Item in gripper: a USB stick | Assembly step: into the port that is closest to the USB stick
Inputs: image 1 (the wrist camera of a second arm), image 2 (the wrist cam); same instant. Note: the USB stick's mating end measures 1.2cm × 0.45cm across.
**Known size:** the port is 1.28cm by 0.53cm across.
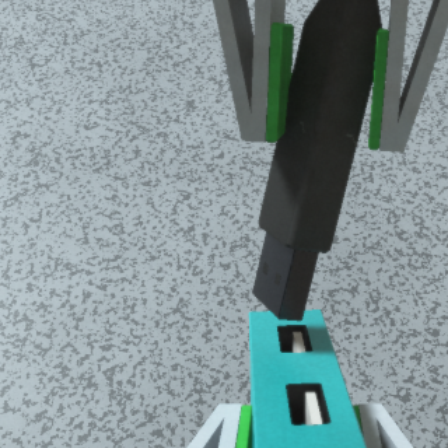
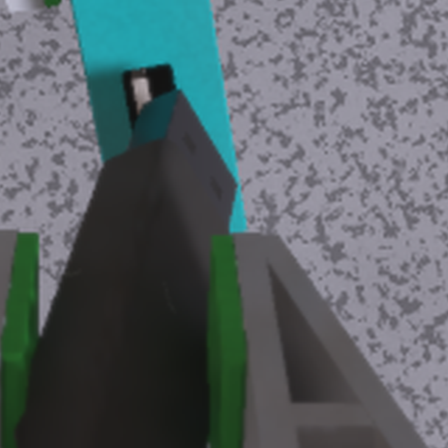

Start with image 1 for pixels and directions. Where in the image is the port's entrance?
(294, 338)
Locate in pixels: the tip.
(276, 307)
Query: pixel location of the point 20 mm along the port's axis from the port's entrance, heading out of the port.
(293, 222)
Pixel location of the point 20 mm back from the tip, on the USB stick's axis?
(303, 191)
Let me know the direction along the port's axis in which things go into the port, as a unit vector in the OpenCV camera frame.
[0.00, 0.97, 0.23]
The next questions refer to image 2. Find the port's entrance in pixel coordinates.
(156, 123)
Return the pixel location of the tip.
(190, 144)
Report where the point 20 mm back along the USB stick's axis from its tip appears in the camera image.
(159, 260)
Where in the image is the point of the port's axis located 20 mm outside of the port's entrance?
(173, 224)
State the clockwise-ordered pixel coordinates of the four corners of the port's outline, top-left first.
(120, 71), (171, 62), (191, 173), (140, 182)
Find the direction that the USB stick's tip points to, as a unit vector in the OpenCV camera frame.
[0.18, -0.38, 0.91]
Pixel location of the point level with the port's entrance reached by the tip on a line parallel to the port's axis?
(185, 118)
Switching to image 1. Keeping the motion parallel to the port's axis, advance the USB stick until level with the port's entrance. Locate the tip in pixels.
(276, 338)
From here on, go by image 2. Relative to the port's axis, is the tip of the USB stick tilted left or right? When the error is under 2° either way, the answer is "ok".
Right
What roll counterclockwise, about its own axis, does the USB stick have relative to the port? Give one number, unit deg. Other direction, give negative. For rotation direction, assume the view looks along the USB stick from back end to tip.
+20
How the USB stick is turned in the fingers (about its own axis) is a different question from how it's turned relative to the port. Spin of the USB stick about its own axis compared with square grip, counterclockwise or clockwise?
Counterclockwise
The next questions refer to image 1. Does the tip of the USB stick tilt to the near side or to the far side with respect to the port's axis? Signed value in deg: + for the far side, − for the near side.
-1
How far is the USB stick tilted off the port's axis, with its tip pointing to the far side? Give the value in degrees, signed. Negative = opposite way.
-1
